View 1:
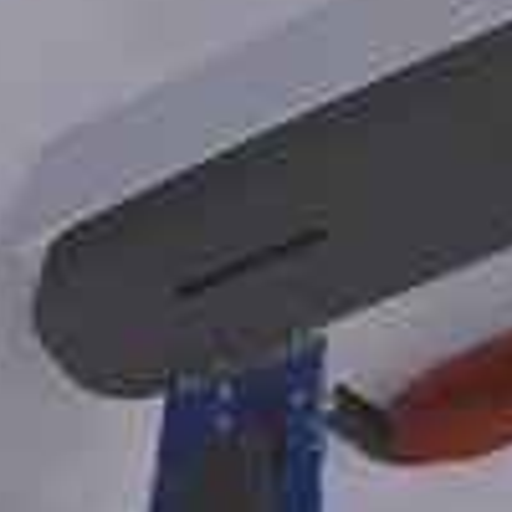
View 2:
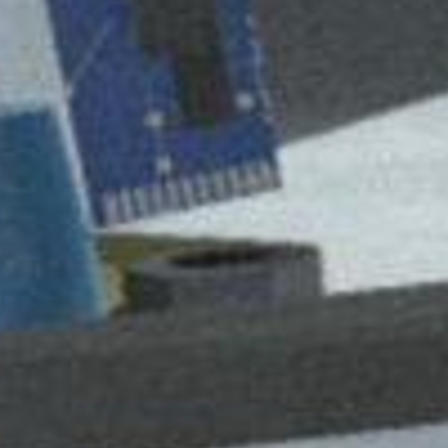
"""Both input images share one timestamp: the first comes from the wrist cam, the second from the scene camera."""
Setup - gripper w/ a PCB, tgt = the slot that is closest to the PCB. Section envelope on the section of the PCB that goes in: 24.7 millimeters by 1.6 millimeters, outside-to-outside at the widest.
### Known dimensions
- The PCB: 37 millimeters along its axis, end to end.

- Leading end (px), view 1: (245, 358)
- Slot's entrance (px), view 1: (246, 266)
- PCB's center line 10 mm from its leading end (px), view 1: (240, 411)
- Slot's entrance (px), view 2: (215, 319)
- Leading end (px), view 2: (188, 208)
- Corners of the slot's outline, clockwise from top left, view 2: (119, 328), (307, 308), (310, 310), (120, 331)
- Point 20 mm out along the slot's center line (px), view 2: (201, 164)
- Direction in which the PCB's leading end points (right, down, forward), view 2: [0.17, 0.90, 0.41]
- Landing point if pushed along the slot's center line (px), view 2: (199, 327)
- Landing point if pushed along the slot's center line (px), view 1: (244, 296)
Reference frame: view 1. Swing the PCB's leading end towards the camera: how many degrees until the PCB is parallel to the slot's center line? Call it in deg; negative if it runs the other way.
-7
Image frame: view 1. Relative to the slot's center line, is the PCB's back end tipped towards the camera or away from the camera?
Away
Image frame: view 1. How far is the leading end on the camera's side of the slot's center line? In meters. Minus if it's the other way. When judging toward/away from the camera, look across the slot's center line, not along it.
-0.006
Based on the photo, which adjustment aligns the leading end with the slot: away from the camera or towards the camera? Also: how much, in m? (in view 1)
0.006 m towards
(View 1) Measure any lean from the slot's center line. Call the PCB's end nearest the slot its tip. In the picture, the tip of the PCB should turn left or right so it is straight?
left
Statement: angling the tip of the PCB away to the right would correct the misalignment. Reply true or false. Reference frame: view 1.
false
